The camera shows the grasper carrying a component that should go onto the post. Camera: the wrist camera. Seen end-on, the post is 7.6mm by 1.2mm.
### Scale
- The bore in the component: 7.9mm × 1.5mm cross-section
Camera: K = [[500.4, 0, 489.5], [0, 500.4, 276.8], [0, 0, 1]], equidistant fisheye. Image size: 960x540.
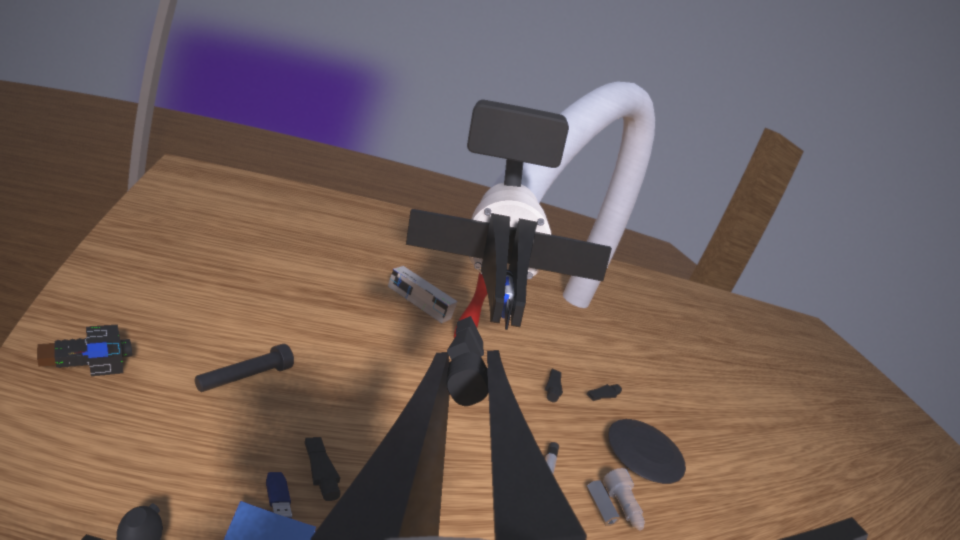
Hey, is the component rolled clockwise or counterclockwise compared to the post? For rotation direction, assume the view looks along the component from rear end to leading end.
Counterclockwise
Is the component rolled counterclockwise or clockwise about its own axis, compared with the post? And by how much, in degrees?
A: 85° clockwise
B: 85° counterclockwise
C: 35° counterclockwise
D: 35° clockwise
C
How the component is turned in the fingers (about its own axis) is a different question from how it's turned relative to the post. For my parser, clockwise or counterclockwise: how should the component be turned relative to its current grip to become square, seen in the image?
clockwise
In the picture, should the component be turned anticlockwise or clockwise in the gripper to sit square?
clockwise
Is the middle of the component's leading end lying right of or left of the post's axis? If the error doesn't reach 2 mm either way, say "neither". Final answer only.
Left
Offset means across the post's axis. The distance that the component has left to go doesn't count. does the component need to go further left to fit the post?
no
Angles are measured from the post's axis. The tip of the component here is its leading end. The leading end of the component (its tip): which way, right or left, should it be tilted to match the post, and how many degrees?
Right, 2°
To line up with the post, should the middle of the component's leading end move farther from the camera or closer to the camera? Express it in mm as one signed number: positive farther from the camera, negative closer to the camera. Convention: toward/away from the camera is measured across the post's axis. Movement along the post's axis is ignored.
-5
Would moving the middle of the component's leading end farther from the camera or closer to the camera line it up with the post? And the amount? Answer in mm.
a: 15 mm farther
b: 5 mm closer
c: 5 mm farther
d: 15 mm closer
b
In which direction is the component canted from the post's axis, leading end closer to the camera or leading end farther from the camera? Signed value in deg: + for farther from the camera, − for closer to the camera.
1
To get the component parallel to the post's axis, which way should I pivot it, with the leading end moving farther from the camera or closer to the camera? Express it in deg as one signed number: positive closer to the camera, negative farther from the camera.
1
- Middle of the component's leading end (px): (470, 332)
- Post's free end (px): (507, 321)
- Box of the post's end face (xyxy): [504, 312, 511, 330]
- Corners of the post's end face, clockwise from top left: (508, 312), (511, 313), (507, 330), (504, 329)
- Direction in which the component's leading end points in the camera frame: [-0.02, -0.21, 0.98]
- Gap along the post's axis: 1 mm
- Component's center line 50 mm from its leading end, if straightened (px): (461, 383)
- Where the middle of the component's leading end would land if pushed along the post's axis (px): (470, 331)
